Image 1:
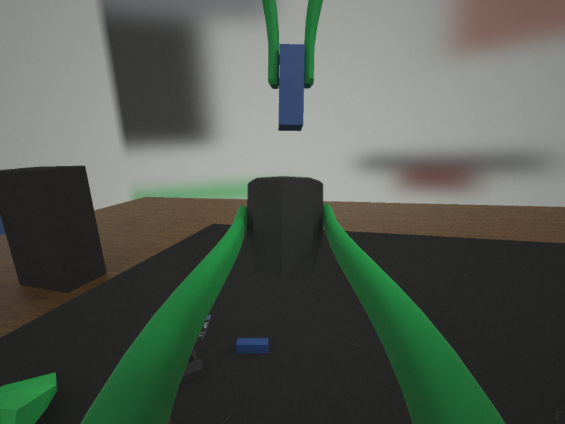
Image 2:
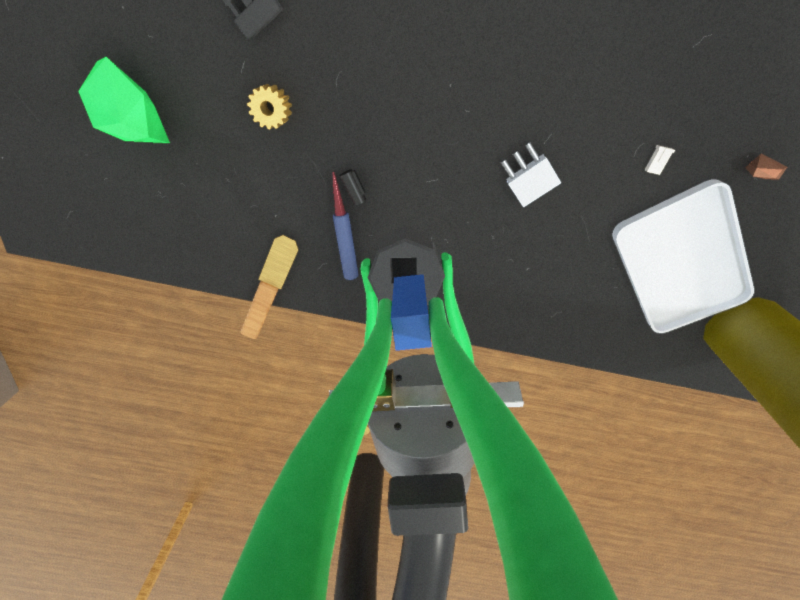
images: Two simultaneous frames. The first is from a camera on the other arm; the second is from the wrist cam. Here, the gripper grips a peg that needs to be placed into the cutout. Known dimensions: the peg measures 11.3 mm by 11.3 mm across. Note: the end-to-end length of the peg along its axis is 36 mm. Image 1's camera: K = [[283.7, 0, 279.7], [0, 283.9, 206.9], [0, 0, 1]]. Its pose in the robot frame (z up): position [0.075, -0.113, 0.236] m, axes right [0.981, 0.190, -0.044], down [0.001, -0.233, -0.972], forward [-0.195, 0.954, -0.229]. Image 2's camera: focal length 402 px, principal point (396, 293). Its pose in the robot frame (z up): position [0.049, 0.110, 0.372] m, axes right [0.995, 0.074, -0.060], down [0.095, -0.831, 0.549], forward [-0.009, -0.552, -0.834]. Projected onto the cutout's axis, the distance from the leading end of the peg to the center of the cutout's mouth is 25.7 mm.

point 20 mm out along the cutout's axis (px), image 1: (283, 140)
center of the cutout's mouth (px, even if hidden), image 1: (283, 181)
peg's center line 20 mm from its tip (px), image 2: (411, 310)
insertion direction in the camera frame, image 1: [-0.01, 1.00, -0.03]

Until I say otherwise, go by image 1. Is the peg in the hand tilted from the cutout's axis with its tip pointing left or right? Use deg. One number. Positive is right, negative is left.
0
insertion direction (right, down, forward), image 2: [0.04, -0.31, 0.95]
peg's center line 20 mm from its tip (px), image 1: (291, 85)
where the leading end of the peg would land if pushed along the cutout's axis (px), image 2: (410, 272)
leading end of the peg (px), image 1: (290, 128)

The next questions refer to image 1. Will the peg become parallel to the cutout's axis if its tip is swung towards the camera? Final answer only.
yes

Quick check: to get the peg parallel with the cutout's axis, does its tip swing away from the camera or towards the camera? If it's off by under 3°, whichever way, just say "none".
towards
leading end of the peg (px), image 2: (410, 289)
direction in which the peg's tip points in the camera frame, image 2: [0.02, -0.37, 0.93]
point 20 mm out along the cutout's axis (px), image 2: (402, 283)

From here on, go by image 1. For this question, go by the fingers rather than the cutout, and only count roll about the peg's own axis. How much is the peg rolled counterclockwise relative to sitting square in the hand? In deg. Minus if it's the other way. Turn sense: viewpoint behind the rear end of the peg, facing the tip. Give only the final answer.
5
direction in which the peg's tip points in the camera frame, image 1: [-0.01, 1.00, 0.04]
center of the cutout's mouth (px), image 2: (403, 270)

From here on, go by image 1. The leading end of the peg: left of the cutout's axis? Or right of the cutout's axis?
right

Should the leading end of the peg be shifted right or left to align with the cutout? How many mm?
3.2 mm left
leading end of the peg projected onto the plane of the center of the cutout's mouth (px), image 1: (289, 181)

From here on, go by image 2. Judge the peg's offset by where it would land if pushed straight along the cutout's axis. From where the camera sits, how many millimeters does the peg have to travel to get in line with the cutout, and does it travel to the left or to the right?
3.2 mm, to the left

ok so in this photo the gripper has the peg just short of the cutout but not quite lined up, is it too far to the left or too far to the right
too far to the right
